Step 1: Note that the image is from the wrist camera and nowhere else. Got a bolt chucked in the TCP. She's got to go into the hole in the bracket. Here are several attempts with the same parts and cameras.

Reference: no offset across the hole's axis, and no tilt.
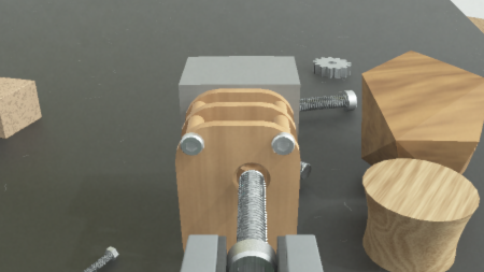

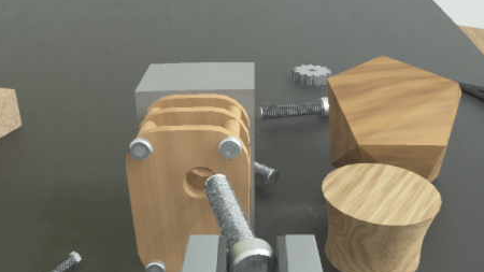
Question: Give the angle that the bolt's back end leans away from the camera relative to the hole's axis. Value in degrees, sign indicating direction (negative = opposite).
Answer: -3
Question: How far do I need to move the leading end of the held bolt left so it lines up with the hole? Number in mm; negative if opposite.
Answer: 4.7
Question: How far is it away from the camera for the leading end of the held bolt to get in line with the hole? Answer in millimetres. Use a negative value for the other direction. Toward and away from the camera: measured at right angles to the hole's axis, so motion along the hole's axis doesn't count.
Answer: 1.3
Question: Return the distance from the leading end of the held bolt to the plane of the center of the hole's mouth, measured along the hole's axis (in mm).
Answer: 2.2 mm

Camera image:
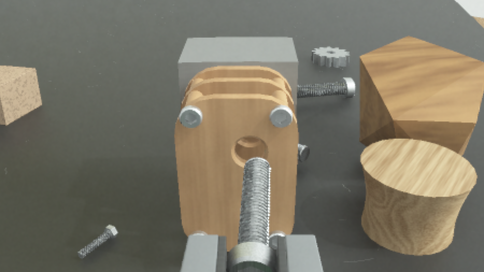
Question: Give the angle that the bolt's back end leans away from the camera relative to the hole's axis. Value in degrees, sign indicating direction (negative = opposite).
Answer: 8
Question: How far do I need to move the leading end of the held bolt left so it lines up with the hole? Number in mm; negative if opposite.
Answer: 2.1
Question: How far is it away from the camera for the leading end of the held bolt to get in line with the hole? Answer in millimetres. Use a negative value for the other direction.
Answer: -1.4
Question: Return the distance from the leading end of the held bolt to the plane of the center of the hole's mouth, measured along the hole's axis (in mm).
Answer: 7.0 mm

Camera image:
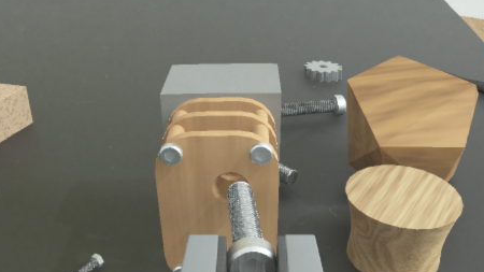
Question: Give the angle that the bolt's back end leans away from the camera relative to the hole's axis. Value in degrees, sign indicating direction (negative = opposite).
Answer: -7
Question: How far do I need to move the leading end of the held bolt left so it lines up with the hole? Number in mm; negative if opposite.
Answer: 2.8
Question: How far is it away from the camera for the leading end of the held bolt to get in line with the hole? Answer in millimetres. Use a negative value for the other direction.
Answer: -0.9
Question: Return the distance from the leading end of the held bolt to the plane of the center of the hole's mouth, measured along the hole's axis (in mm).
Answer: 0.7 mm

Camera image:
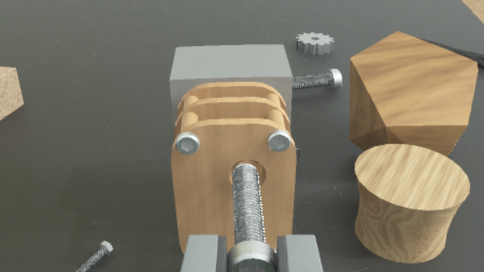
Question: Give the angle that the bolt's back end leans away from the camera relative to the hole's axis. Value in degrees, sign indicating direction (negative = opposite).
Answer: 0
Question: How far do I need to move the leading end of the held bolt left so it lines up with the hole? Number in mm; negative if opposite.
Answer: -0.7
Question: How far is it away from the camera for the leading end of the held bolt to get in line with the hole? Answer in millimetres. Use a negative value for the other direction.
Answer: 1.9
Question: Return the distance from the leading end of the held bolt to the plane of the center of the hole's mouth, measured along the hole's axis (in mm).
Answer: 1.8 mm

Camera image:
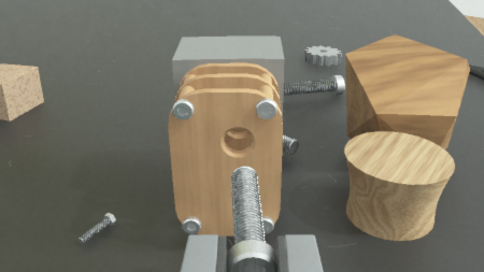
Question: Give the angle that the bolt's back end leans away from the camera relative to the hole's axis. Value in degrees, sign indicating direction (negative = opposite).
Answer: 2
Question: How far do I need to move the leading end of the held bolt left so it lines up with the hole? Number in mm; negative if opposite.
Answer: 2.3
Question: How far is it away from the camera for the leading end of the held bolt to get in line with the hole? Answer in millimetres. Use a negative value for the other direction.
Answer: -1.4
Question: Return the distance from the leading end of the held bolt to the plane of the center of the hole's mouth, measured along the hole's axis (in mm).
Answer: 20.2 mm

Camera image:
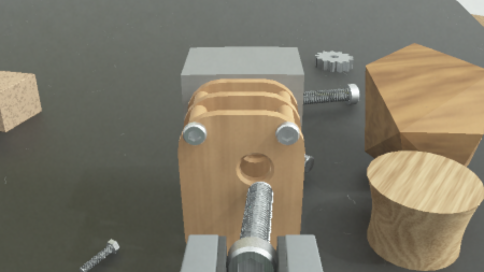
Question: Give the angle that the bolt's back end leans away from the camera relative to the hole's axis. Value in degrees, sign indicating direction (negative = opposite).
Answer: -7
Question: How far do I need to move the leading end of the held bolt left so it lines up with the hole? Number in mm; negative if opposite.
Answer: 1.4
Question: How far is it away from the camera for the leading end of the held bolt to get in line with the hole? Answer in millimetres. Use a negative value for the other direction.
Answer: -7.8
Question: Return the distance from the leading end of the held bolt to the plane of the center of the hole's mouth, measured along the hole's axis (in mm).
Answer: 0.6 mm

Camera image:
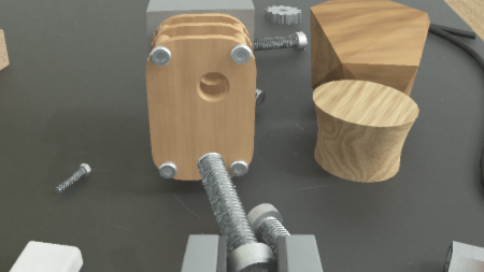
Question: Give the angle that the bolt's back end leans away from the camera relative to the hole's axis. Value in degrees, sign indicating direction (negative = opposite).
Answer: 9
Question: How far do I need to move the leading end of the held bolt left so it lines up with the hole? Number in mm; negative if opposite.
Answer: -2.2
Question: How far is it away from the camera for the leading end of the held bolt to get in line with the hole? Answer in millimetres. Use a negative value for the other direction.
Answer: -7.1
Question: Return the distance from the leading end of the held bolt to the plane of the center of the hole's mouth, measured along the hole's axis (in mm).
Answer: 38.2 mm
